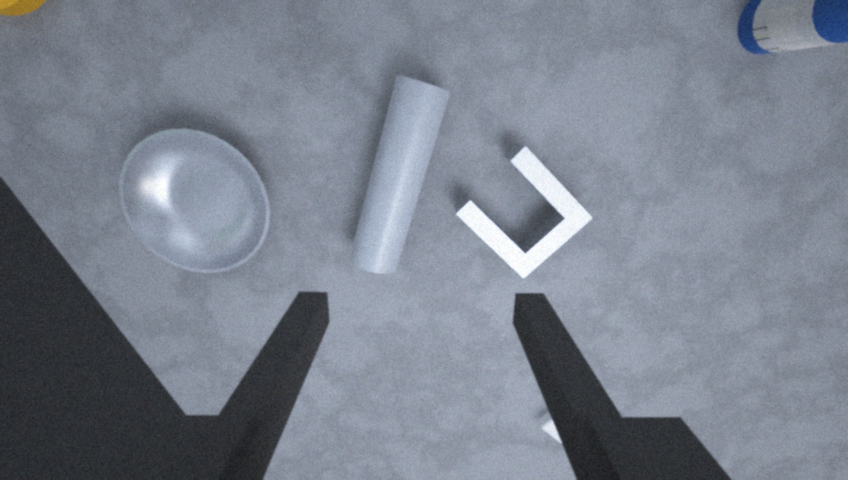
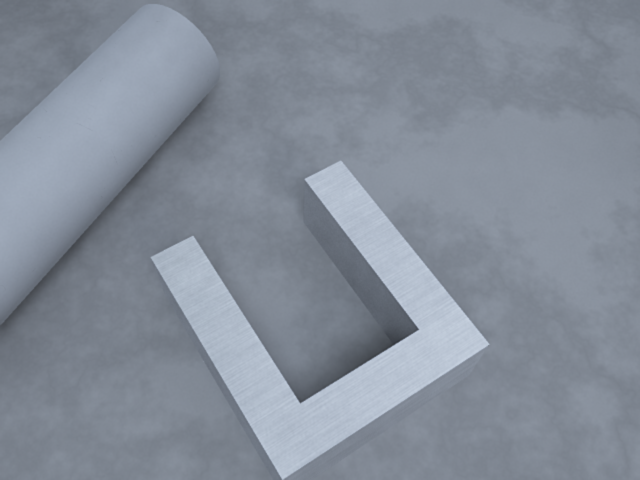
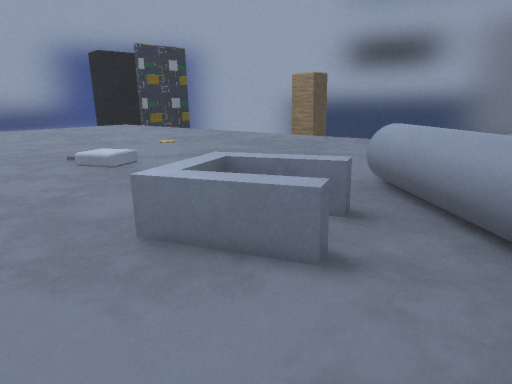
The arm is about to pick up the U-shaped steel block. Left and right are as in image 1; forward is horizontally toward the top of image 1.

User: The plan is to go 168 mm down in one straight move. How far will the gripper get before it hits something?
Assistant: About 156 mm
